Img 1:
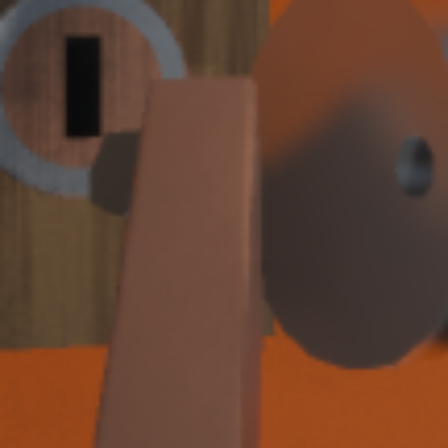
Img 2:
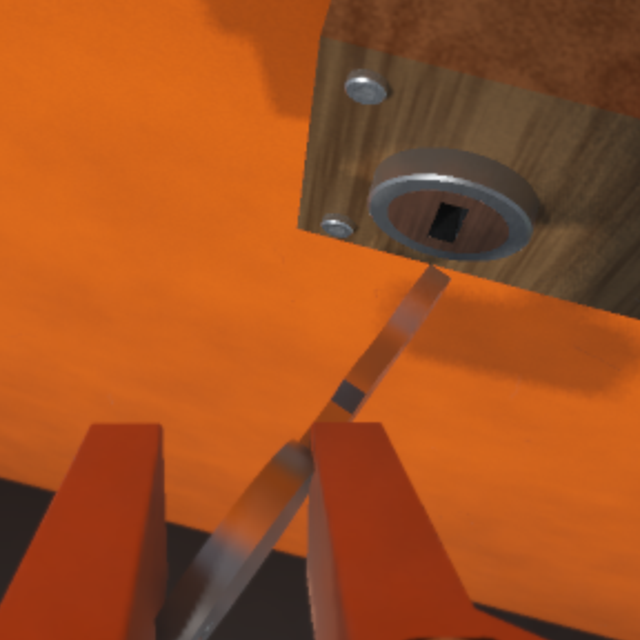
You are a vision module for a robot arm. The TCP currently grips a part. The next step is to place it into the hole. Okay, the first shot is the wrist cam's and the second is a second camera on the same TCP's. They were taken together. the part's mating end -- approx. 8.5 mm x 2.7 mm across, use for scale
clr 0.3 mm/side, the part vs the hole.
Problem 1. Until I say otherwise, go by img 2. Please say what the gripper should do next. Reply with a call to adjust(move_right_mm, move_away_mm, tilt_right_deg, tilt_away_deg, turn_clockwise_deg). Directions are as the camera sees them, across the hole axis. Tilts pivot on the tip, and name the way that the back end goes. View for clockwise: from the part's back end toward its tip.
adjust(-0.4, 8.5, 20, -1, 0)
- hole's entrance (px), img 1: (82, 86)
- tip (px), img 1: (104, 185)
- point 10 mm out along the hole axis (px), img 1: (99, 83)
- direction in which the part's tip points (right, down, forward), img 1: [-0.59, 0.17, 0.79]
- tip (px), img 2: (438, 275)
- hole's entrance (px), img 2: (447, 223)
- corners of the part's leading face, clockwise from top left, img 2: (430, 263), (451, 277), (447, 286), (426, 272)
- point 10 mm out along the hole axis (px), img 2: (428, 299)
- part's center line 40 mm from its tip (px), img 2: (214, 585)
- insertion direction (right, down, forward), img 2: [0.26, -0.92, 0.28]
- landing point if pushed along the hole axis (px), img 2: (460, 188)
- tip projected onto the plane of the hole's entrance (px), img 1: (85, 183)
